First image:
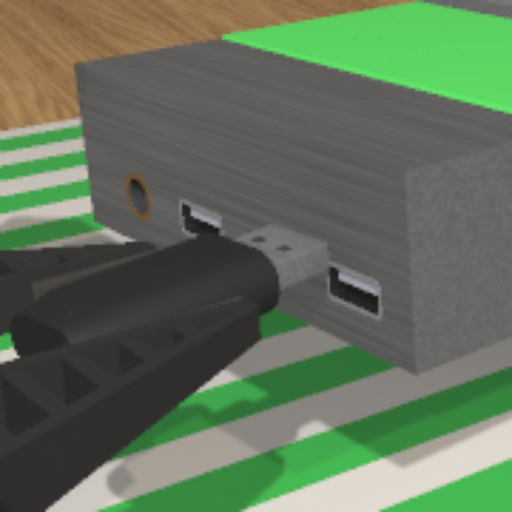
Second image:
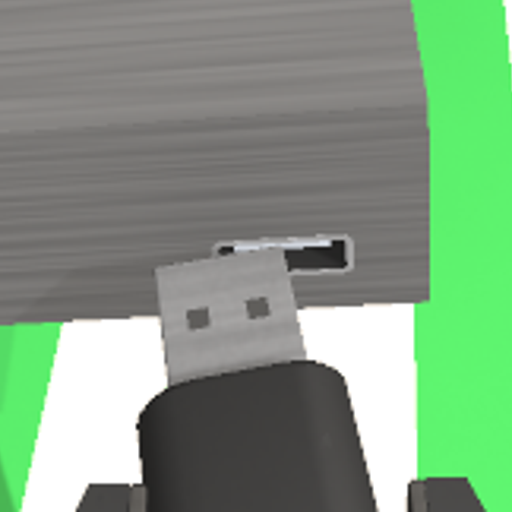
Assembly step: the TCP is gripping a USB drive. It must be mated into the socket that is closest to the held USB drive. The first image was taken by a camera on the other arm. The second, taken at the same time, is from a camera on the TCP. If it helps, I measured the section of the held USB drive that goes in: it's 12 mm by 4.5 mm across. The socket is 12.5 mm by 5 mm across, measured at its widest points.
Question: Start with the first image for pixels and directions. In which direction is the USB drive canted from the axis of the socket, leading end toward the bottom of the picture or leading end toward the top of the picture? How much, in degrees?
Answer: up, 4°
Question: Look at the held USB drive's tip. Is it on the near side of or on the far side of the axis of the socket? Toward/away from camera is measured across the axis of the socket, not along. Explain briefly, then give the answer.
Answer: The first image: leading end at (300, 246), socket at (353, 290)
The second image: leading end at (218, 268), socket at (283, 257)
Let g be the gap along the axis, d the offset away from the first image's camera, and s the offset downward in the first image
s ≈ -8.7 mm
In the first image it looks 5.4 mm out along the axis: 0.85 g + 0.53 d + 0.01 s = 5.4
In the second image it looks -6.0 mm across the axis (right is positive): -0.89 d + 0.46 s = -6.0
Solving: g = 5.1 mm, d = 2.2 mm
=> far side
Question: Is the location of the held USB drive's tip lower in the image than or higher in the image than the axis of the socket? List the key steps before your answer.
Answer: Leading end at (300, 246), socket at (353, 290)
Gap along the axis ≈ 5.1 mm
Pushed straight in, it lands at (328, 238)
Its miss has a component of 56.9 px toward the top of the picture
Scale that way ≈ 6.53 px/mm
Offset = 56.9 / 6.53 = 8.7 mm
=> higher
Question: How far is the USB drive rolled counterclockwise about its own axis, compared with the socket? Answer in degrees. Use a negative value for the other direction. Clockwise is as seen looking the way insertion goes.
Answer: -4
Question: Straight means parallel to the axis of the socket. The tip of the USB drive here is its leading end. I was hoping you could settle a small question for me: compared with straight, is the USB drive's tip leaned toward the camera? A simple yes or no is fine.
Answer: No
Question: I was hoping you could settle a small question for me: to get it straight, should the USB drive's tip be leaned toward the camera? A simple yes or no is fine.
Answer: Yes
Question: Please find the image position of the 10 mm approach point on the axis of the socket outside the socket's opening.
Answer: (298, 308)
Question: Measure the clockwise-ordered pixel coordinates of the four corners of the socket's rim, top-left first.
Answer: (328, 264), (377, 285), (379, 316), (330, 294)
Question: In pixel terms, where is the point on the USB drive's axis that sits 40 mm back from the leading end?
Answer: (71, 338)
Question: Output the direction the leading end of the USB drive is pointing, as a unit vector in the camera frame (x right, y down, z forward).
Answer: [0.57, -0.27, 0.78]
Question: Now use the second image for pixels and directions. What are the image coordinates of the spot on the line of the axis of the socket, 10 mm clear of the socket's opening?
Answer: (287, 357)
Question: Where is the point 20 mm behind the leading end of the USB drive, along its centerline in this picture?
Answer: (259, 500)
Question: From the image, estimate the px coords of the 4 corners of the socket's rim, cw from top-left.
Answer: (217, 246), (345, 239), (347, 267), (223, 274)
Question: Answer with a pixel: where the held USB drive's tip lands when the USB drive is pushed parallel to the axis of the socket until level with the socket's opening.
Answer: (219, 219)
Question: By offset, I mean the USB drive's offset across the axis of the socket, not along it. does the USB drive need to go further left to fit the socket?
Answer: no
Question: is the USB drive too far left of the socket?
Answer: yes
